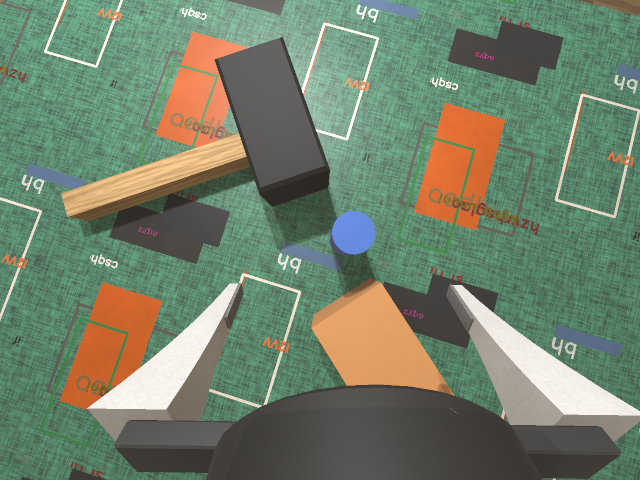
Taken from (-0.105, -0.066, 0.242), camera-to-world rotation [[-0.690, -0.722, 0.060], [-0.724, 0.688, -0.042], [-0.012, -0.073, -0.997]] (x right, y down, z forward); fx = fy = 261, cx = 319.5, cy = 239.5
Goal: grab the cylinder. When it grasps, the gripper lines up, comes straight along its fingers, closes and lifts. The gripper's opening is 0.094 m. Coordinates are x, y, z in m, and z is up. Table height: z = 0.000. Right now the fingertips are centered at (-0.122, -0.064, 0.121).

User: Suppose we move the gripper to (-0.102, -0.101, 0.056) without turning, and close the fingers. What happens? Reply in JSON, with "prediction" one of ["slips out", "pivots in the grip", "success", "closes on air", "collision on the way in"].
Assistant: {"prediction": "success"}

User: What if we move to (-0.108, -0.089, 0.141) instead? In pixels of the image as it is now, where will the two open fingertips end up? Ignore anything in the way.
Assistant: (251, 225) and (491, 226)

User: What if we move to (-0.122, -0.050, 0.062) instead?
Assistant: (254, 292) and (392, 293)
